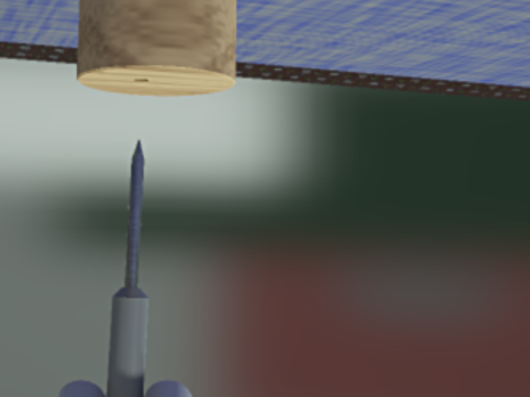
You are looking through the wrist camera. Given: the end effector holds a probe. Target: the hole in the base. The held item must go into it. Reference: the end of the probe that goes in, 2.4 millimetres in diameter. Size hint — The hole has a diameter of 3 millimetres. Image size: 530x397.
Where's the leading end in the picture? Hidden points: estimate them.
(139, 139)
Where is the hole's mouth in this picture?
(141, 80)
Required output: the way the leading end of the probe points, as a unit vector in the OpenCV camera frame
[0.05, -0.99, 0.13]
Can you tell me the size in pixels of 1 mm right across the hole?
5.3
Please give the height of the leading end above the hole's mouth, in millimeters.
11.7 mm
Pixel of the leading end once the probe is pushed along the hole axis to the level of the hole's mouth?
(140, 78)
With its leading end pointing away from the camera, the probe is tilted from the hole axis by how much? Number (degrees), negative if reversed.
0
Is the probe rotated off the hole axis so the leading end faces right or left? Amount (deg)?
Right, 2°
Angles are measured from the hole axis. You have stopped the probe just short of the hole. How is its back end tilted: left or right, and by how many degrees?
Left, 2°
